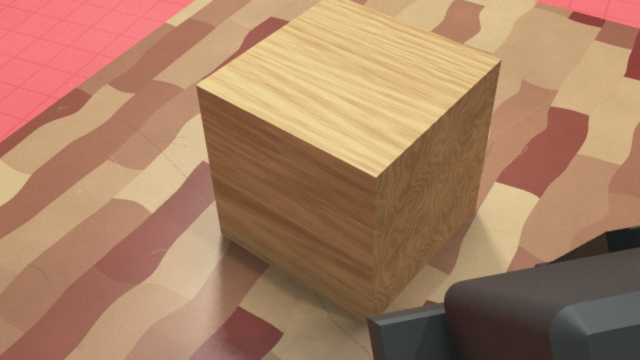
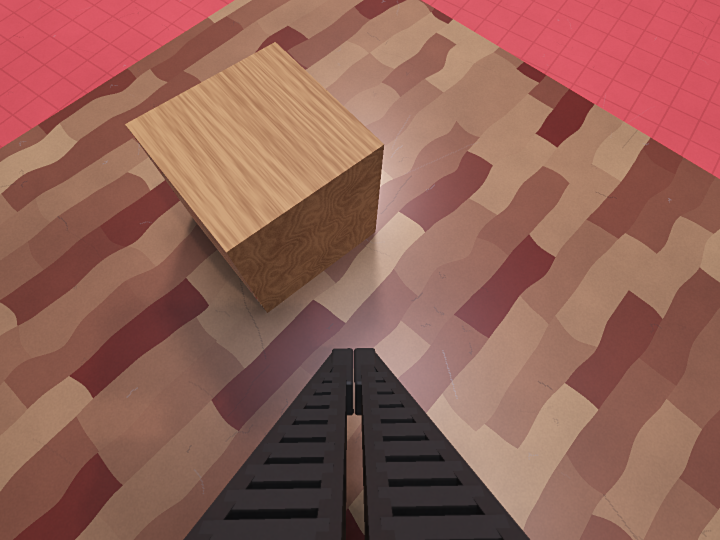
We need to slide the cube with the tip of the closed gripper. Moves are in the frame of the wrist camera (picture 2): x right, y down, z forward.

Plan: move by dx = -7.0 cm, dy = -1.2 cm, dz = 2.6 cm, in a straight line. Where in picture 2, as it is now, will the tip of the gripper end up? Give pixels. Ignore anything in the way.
(154, 312)

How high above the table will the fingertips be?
2.7 cm

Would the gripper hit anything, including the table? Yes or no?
No

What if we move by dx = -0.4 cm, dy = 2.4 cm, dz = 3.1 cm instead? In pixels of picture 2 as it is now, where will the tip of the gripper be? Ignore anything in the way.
(343, 409)

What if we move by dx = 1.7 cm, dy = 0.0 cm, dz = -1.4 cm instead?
(419, 375)

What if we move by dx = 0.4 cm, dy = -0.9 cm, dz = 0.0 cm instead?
(366, 330)
